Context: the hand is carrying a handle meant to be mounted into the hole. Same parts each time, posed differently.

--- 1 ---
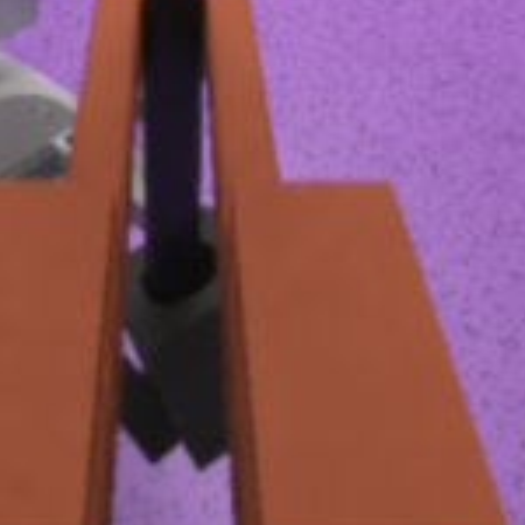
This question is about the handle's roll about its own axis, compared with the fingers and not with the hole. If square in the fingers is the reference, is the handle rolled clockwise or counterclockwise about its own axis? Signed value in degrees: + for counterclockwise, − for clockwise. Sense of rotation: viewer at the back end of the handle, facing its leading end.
22.2

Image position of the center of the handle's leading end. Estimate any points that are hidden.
[172, 270]

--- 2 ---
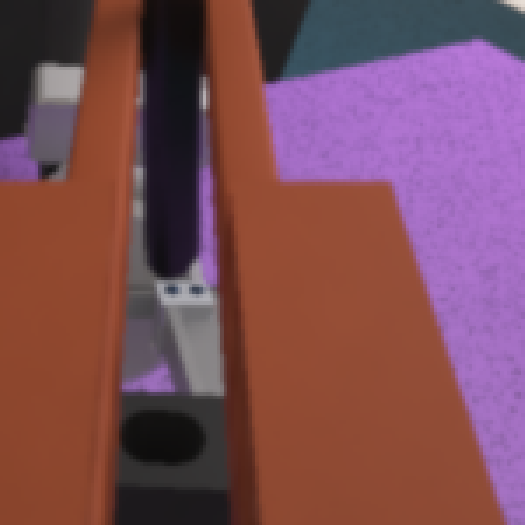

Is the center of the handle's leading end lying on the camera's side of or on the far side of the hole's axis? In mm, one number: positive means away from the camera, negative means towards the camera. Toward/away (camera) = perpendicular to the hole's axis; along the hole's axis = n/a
12.4

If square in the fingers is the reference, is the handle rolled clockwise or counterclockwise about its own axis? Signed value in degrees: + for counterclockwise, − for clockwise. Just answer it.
27.9

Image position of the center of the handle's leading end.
[172, 270]

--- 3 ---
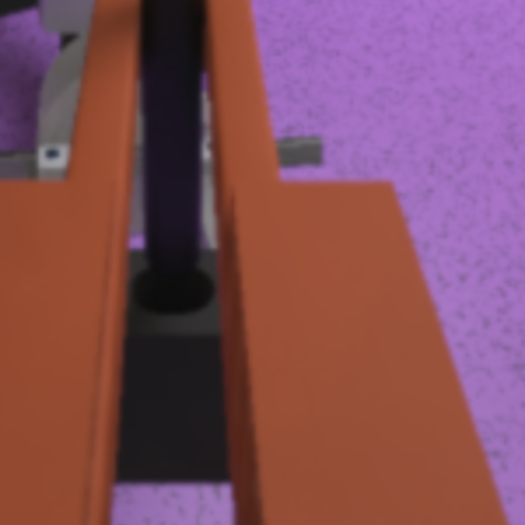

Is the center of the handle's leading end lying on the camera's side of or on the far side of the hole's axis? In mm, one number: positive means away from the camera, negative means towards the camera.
0.0

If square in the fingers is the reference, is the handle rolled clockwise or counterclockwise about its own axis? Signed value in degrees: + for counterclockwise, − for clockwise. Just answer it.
0.0

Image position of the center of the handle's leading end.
[172, 270]

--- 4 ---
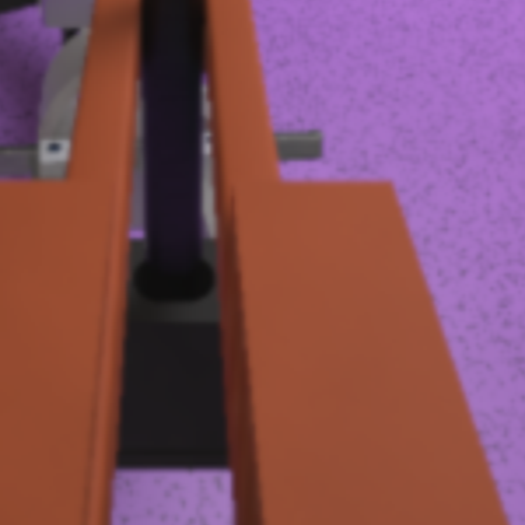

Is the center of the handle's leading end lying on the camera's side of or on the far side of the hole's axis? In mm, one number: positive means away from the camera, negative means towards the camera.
-2.1

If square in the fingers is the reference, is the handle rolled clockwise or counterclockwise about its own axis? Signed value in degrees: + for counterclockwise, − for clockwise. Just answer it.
0.0

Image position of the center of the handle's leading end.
[173, 269]

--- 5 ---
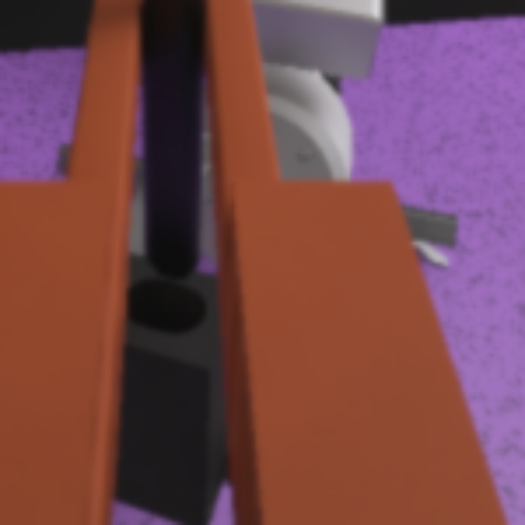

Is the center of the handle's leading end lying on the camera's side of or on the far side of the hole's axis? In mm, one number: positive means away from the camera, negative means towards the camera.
5.2

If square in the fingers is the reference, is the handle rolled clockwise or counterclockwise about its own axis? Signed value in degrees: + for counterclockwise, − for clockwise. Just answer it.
-19.4

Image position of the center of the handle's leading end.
[172, 270]

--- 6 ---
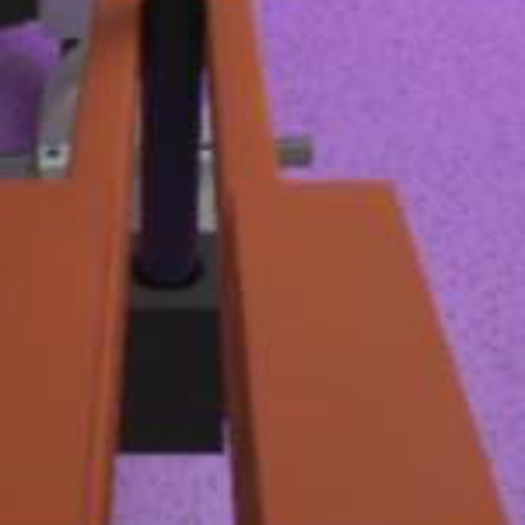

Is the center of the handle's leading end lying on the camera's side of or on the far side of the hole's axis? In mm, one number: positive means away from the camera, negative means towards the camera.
-12.2

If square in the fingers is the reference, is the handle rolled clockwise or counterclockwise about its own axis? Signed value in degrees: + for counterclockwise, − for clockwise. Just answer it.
0.9

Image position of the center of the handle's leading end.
[168, 274]
